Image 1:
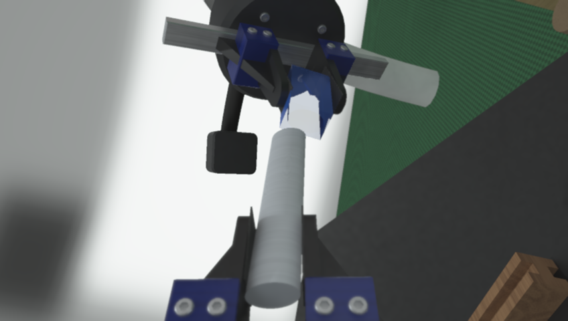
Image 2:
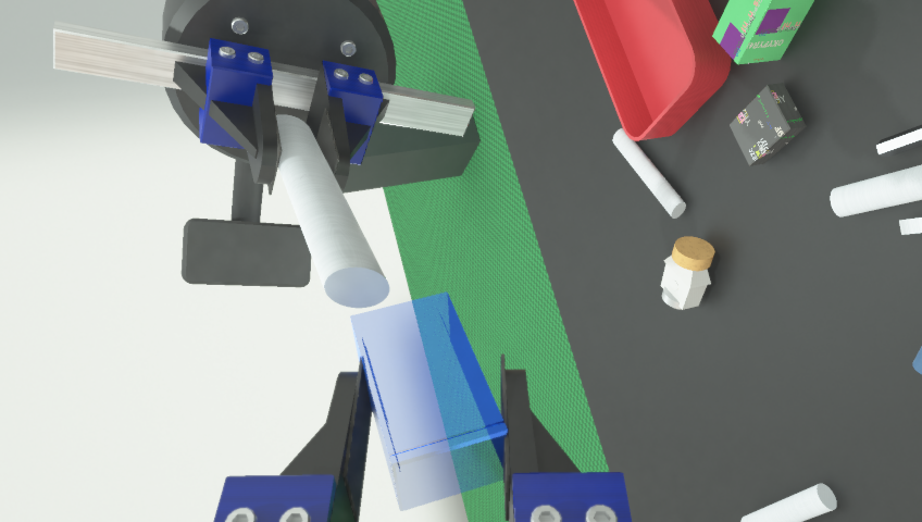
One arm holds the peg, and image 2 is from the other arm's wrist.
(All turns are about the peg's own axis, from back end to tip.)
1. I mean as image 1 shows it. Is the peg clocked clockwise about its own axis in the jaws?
no

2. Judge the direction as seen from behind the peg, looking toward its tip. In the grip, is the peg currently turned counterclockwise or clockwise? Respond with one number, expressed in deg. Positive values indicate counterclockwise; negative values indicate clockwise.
11.7

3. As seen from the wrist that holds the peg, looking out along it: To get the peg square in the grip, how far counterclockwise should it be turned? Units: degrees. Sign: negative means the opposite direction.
-11.7

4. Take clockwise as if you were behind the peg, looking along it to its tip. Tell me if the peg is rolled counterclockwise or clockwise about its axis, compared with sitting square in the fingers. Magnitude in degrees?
counterclockwise, 11.7°
